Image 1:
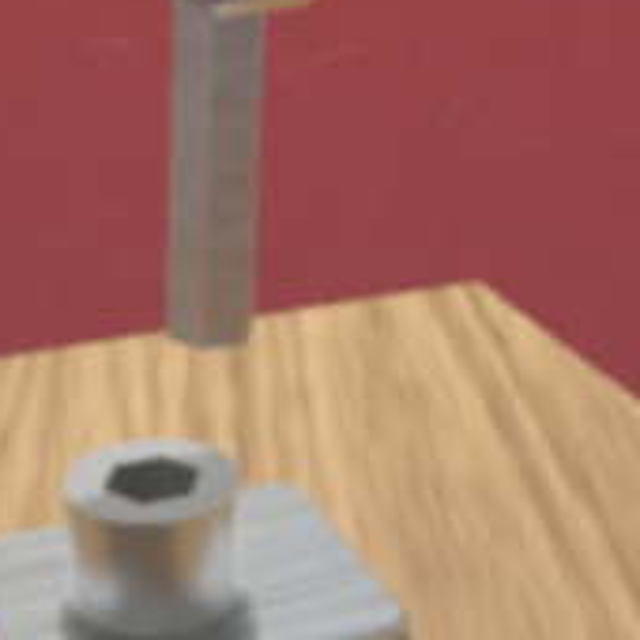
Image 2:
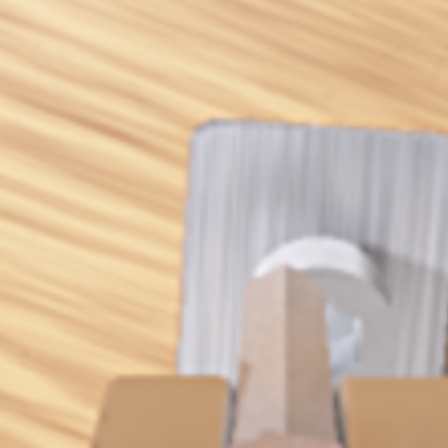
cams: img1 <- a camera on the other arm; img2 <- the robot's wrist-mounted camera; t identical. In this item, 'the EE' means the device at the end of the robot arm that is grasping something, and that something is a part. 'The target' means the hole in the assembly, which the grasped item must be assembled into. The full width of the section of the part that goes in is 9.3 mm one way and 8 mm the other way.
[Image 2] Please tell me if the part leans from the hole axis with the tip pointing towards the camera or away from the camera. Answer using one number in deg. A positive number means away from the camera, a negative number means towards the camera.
+3
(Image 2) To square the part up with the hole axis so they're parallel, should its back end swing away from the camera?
yes
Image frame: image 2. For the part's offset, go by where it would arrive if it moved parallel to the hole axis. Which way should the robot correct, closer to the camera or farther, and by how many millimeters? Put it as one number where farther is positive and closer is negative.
+8 mm
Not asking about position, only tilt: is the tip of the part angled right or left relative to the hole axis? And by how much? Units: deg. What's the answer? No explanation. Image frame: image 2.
0°
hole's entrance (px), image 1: [152, 479]
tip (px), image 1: [209, 336]
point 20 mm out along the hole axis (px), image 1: [146, 290]
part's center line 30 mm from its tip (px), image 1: [218, 42]
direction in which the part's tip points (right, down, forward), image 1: [-0.05, 0.95, 0.30]
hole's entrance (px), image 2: [320, 340]
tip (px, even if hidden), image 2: [283, 304]
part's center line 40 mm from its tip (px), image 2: [284, 428]
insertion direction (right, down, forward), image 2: [-0.02, -0.27, 0.96]
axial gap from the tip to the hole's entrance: 12 mm
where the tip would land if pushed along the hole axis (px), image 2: [284, 271]
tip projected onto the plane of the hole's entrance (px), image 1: [211, 445]
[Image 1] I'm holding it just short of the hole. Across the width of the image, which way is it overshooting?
To the right.
